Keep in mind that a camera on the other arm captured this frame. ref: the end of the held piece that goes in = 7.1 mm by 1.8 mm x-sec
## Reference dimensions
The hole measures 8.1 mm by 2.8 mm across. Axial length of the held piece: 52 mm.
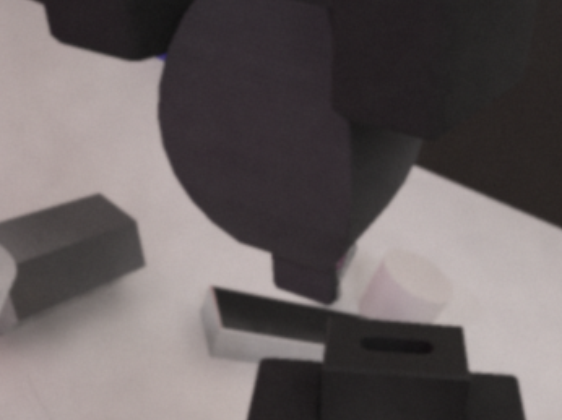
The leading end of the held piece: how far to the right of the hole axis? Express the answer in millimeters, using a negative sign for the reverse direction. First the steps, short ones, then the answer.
Tip at (304, 292), hole at (396, 344)
Gap along the axis ≈ 5.4 mm
Pushed straight in, it lands at (305, 336)
Its miss has a component of 92.0 px left
Scale that way ≈ 9.12 px/mm
Offset = 92.0 / 9.12 = 10.1 mm
Answer: -10.1
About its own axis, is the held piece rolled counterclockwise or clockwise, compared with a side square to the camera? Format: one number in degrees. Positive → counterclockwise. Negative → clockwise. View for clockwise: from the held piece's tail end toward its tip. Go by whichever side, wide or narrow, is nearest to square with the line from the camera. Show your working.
Across its tip, its midline runs from (274, 282) to (335, 302)
Square to the camera, that would run from (270, 291) to (338, 293)
So it's rolled about 29° clockwise
Answer: -29
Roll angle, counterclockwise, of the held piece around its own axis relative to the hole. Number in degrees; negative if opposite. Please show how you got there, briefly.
Across its tip, its midline runs from (274, 282) to (335, 302)
Matched to the hole, that would run from (270, 289) to (338, 295)
So it's rolled about 23° clockwise
Answer: -23
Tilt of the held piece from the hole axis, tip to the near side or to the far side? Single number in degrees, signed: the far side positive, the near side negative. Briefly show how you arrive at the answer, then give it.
Tip at (304, 292)
20 mm back along its center line: (299, 89)
If it were straight, that would be at (303, 80)
The difference has a component of 8.1 px to the near side
At about 3.64 px/mm, that's 8.1 / 3.64 = 2.2 mm
Its tail end leans asin(2.2 / 20) = 6° that way, so its tip points to the far side
Answer: 6
